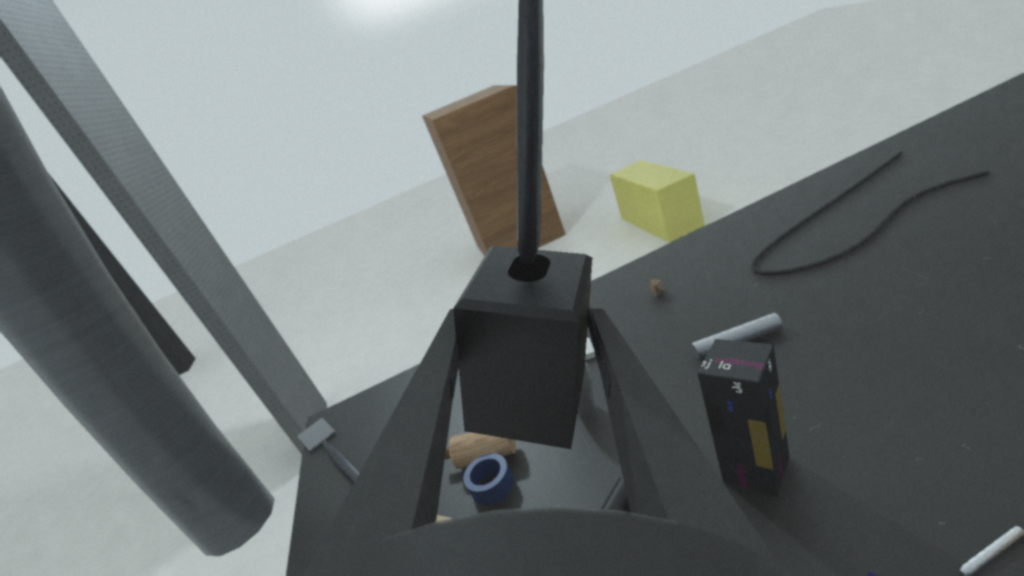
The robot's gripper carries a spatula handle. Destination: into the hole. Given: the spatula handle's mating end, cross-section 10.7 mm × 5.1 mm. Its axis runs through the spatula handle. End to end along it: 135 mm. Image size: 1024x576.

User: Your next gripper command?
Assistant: It's lined up and straight, so guide it straight in.
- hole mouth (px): (529, 267)
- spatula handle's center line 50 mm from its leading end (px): (530, 53)
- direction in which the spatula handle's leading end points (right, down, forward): [0.01, 0.86, 0.50]
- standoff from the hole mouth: 2.9 mm
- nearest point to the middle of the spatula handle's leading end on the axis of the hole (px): (529, 257)
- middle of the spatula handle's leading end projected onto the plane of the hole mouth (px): (529, 267)
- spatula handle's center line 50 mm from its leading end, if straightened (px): (529, 54)
